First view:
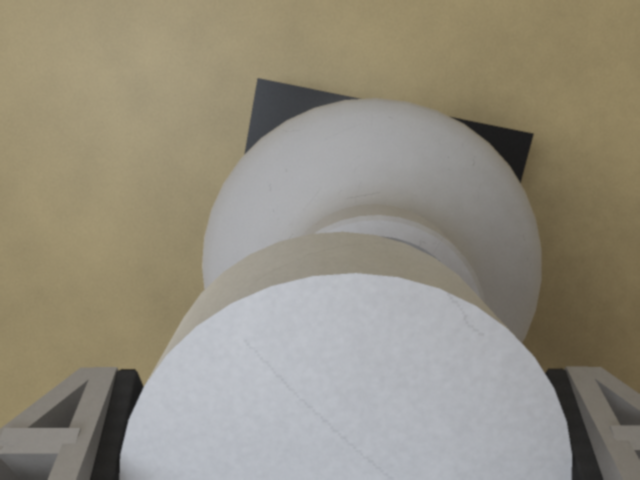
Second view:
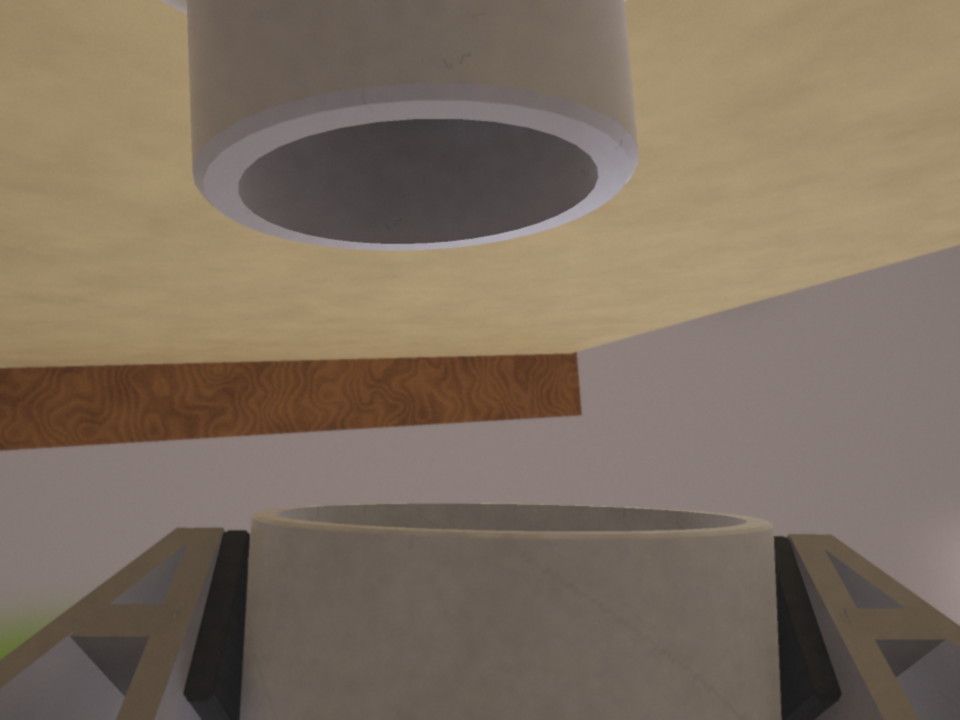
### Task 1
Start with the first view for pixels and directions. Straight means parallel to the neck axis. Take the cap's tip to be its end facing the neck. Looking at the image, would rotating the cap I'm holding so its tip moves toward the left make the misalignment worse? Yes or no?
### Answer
Yes
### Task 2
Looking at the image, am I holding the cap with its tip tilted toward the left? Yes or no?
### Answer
Yes
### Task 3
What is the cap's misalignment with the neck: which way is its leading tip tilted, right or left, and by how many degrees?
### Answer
Left, 5 degrees
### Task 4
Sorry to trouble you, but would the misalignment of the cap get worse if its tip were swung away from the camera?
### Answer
No
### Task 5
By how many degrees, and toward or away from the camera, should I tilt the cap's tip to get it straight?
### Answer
3 degrees, away from the camera.
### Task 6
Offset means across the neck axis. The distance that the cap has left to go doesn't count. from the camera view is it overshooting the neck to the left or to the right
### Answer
to the left
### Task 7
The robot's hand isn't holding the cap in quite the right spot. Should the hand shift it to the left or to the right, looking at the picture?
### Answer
It should shift it to the right.
